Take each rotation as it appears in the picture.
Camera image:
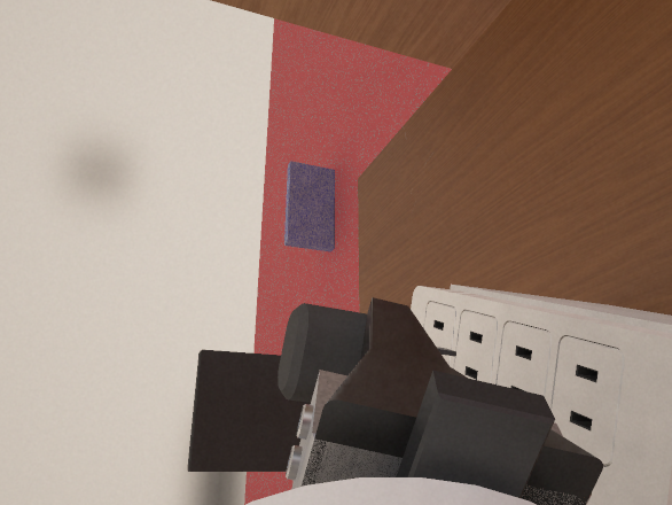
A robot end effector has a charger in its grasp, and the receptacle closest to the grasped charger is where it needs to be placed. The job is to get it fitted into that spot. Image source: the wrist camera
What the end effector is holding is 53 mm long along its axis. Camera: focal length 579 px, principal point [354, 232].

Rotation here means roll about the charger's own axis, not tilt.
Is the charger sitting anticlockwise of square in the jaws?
yes
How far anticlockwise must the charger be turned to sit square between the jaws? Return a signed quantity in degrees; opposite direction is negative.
-24
